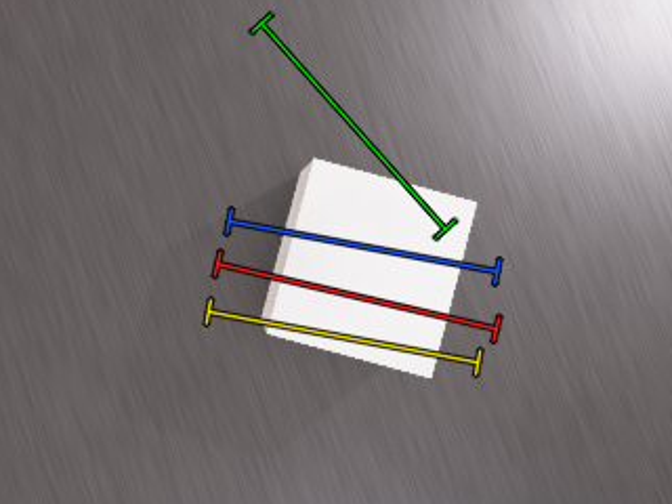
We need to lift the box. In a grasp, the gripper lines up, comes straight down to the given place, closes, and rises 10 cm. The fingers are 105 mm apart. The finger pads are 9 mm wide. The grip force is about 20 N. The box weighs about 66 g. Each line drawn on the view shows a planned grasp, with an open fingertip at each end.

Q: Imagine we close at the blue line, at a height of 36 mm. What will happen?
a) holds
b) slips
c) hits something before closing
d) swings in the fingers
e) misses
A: a
